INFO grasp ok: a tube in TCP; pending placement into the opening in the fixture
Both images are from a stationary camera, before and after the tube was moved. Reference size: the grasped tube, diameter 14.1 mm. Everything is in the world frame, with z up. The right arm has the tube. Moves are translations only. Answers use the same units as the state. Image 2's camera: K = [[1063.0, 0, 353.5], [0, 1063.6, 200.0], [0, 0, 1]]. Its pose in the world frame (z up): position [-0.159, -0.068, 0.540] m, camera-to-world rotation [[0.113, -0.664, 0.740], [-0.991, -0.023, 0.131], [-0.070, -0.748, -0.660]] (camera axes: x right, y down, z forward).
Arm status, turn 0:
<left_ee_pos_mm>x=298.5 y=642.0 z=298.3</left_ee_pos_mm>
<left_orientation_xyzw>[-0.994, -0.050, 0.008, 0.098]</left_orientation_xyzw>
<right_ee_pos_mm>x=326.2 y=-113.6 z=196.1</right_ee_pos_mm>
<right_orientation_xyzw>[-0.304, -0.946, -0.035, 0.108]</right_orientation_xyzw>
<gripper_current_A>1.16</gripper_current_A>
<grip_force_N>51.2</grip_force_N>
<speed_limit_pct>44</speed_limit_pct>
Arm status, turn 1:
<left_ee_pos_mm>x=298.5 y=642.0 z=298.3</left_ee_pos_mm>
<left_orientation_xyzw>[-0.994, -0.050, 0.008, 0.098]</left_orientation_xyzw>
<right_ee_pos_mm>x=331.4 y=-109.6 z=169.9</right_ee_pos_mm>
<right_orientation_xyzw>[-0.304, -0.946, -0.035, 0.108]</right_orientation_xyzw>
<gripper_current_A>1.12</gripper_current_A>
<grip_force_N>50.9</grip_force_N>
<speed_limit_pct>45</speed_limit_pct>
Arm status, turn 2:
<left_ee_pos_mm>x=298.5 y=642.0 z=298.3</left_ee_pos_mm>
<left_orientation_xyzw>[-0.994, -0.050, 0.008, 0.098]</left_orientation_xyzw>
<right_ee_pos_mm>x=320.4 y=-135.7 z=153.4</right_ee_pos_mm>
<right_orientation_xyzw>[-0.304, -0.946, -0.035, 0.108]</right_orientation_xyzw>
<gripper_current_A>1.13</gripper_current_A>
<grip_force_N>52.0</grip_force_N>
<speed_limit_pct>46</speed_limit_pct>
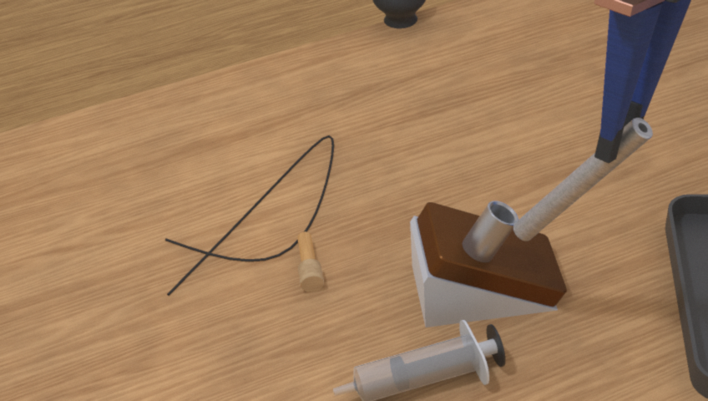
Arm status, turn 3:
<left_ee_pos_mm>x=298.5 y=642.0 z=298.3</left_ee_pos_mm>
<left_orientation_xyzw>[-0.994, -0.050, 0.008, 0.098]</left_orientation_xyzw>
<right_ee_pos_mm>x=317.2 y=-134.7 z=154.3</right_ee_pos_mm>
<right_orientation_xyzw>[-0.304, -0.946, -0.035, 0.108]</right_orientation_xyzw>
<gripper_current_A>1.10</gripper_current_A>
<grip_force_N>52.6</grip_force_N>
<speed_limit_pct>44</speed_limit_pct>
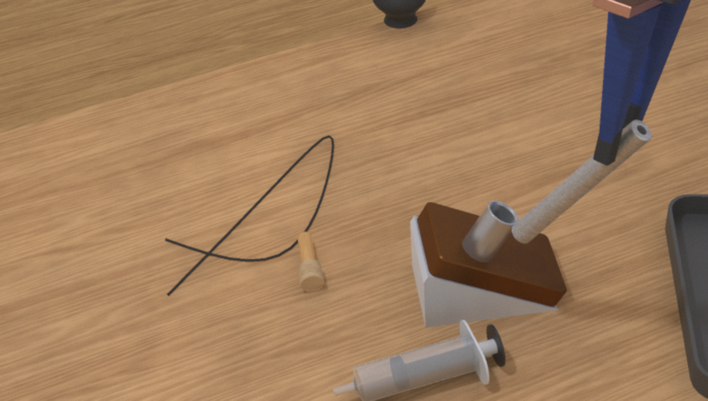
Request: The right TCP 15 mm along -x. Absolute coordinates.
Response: x=302.2 y=-134.7 z=154.3
